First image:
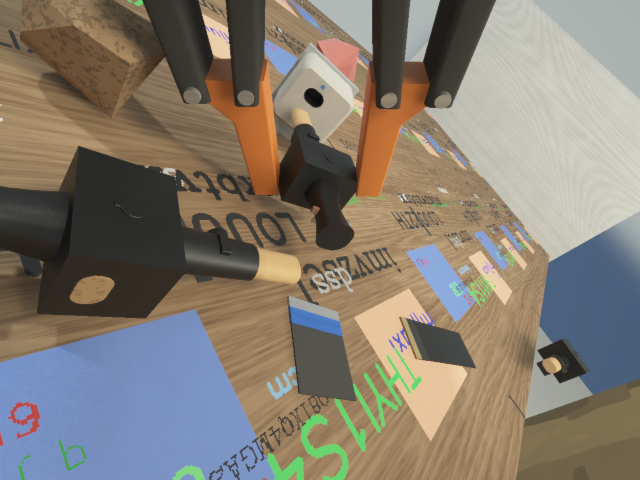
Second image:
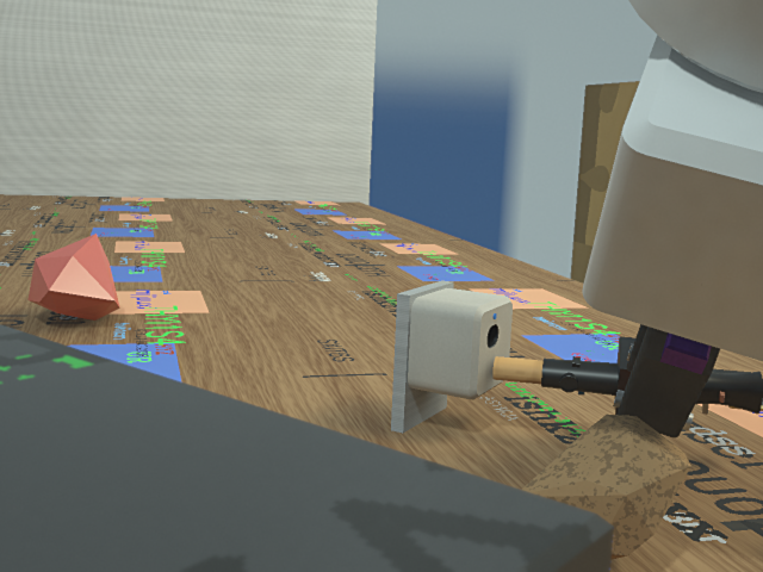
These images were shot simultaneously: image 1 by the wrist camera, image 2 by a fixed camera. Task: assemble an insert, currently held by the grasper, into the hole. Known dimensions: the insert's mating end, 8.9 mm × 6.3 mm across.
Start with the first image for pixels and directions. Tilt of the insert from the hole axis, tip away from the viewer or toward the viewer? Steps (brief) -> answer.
Tip at (299, 115)
50 mm back along its center line: (318, 182)
If it were straight, that would be at (290, 163)
The difference has a component of 15.3 px away from the viewer
At about 2.41 px/mm, that's 15.3 / 2.41 = 6.3 mm
Its back end leans asin(6.3 / 50) = 7° that way, so its tip points toward the viewer
So: toward
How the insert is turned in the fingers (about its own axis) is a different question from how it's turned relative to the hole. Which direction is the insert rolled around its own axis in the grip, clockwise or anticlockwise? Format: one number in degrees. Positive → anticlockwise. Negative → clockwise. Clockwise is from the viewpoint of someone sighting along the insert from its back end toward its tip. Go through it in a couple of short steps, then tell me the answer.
Across its tip, its midline runs from (291, 111) to (307, 118)
Square in the fingers, that would run from (290, 115) to (308, 114)
So it's rolled about 31° clockwise
So: -31
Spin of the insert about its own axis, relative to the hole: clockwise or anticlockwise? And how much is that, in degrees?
10° anticlockwise
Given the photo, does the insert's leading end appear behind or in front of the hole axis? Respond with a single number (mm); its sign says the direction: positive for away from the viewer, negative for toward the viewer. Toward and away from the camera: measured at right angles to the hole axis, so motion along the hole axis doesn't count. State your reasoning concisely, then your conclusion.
The first image: tip at (299, 115), hole at (313, 98)
The second image: tip at (494, 367), hole at (492, 336)
Let g be the gap along the axis, d the offset away from the first image's camera, and s the offset to the right in the first image
s ≈ -5.3 mm
In the first image it looks 8.3 mm out along the axis: 0.29 g + 0.95 d + 0.05 s = 8.3
In the second image it looks 1.9 mm out along the axis: 0.94 g + 0.24 d + 0.25 s = 1.9
Solving: g = 1.2 mm, d = 8.6 mm
So: 8.6
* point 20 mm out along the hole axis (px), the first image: (311, 113)
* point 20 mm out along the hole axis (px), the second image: (553, 345)
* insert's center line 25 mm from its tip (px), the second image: (574, 375)
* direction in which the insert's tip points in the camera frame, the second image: [-0.97, -0.07, 0.22]
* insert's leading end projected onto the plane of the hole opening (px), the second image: (490, 367)
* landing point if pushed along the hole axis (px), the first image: (299, 114)
